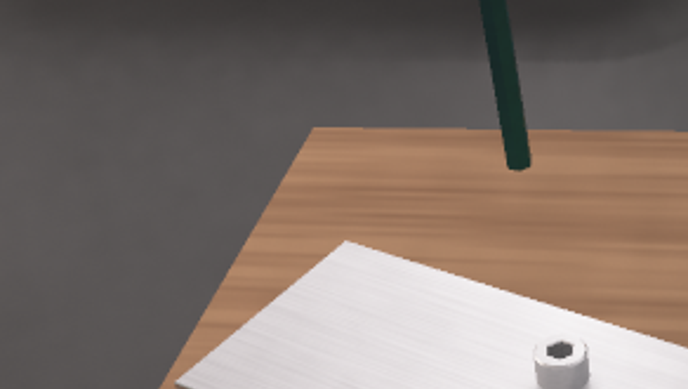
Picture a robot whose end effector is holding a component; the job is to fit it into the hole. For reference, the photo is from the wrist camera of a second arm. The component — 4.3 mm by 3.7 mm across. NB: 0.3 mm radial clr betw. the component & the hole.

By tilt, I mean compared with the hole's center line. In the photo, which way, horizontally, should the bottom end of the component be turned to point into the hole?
Left

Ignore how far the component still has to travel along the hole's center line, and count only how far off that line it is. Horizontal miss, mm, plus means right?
-3.5 mm

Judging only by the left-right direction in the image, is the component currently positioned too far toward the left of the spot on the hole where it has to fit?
Yes

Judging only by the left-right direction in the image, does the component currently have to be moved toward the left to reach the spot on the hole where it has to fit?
No
